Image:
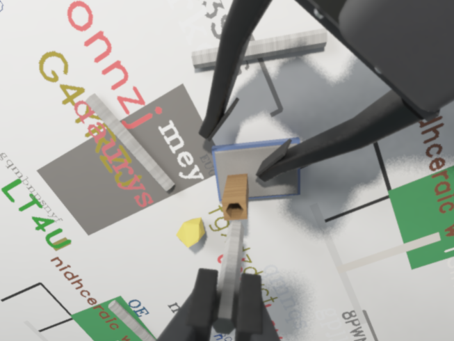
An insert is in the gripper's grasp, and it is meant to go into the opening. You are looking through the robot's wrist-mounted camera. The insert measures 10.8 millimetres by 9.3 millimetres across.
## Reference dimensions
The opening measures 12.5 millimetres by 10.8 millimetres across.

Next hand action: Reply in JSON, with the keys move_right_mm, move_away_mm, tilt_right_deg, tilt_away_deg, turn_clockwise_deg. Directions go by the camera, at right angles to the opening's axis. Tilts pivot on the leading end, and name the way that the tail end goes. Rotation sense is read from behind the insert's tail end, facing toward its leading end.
{"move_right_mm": -2.4, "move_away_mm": -9.0, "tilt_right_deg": 1, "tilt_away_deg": 1, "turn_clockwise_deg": -12}
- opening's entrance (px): (234, 210)
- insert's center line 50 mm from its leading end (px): (230, 270)
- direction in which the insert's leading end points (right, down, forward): [0.10, -0.48, 0.87]
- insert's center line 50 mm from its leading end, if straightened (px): (231, 271)
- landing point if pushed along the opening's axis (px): (236, 222)
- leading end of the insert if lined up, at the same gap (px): (234, 214)
